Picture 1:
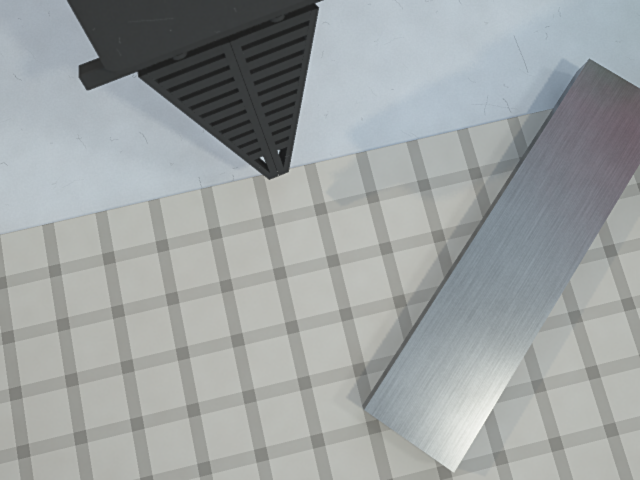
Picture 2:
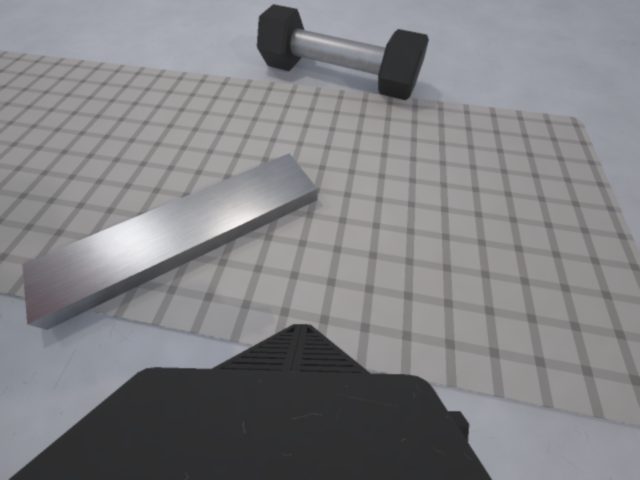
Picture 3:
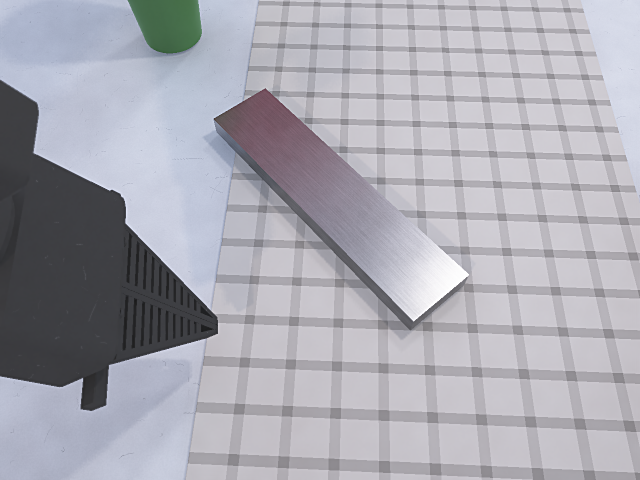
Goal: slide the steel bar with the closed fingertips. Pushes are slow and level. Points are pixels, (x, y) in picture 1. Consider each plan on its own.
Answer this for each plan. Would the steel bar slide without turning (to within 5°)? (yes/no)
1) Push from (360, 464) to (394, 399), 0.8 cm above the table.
yes
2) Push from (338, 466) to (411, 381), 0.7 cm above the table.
yes
